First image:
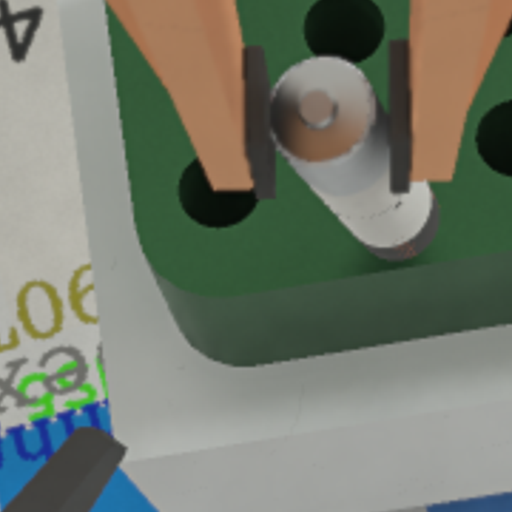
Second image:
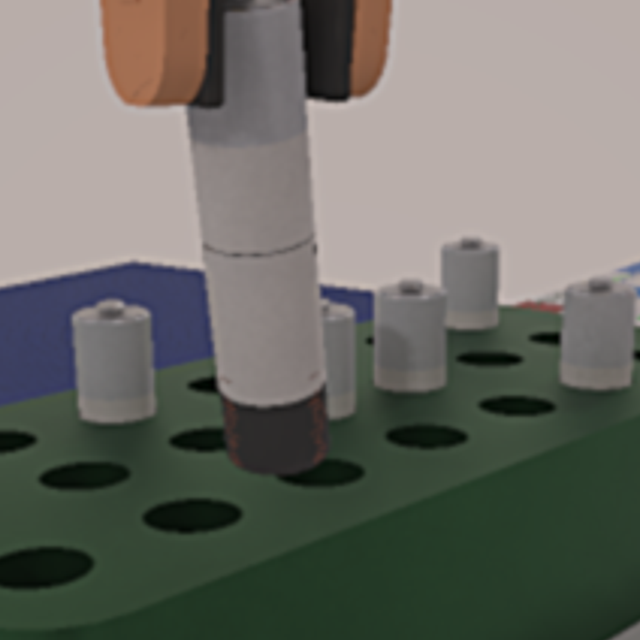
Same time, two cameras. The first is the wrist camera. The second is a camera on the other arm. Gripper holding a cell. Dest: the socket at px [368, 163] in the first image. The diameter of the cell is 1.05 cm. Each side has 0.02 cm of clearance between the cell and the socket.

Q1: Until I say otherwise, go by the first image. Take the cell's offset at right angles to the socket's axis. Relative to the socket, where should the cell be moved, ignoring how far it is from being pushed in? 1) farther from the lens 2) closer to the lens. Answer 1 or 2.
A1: 1
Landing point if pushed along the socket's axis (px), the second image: [281, 538]
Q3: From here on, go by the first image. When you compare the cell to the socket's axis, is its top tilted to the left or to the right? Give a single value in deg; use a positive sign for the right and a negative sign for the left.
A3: -10
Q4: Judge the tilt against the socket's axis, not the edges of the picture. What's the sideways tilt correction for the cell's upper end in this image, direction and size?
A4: Right, 10°
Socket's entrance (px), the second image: [192, 515]
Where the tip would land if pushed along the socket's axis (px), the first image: [397, 246]
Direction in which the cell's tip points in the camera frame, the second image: [0.06, 0.85, 0.52]
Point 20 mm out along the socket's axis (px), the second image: [184, 335]
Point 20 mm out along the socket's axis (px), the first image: [366, 92]
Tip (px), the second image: [279, 450]
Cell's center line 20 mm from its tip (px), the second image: [261, 266]
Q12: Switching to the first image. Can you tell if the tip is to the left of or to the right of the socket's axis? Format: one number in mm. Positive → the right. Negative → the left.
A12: +3.8
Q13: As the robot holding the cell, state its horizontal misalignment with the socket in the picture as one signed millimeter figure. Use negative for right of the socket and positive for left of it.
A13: -3.8 mm
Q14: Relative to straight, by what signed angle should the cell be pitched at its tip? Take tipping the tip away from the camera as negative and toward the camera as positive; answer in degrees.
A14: +9°
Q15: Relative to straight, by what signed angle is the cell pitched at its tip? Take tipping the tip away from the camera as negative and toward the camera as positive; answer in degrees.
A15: -9°
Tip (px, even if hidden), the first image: [397, 218]
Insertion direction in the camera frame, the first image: [0.07, 0.20, 0.98]
